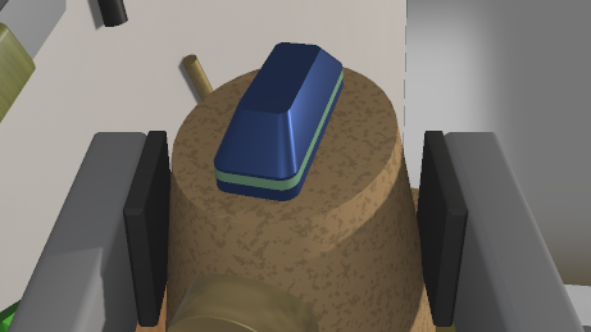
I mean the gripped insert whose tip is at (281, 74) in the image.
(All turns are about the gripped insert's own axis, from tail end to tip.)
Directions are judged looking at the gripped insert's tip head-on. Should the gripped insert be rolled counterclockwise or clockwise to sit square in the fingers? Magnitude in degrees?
counterclockwise, 16°

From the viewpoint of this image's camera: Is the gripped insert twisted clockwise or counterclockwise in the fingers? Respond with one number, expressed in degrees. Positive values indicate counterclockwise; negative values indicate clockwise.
-16

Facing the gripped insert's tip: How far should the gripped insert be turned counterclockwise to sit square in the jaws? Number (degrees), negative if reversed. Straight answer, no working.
16
